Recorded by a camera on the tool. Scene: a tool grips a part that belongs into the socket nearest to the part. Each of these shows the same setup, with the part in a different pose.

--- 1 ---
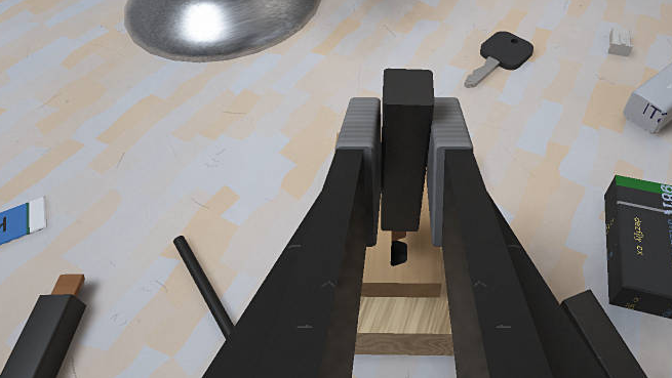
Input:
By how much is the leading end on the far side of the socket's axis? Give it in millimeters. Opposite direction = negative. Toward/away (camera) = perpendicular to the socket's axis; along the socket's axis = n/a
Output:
2.9
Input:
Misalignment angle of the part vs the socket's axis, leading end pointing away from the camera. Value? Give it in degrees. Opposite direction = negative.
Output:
-1
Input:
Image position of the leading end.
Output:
(398,229)
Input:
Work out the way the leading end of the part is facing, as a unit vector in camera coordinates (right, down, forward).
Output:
[-0.04, 0.71, 0.71]
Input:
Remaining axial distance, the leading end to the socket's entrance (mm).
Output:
8.8 mm

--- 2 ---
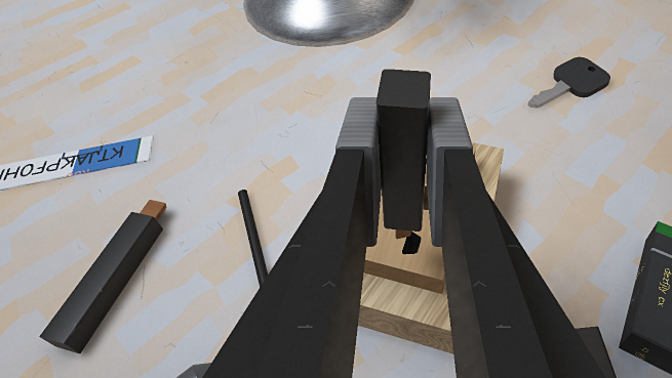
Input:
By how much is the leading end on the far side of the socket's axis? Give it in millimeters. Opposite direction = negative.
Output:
-4.4
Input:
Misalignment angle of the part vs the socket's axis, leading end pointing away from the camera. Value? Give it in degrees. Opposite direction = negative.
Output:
1
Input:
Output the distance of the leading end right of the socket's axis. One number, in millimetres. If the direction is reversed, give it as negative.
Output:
-2.2
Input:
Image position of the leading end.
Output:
(404,227)
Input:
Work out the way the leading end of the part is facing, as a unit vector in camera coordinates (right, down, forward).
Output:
[0.00, 0.69, 0.72]
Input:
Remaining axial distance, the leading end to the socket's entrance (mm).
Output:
18.1 mm
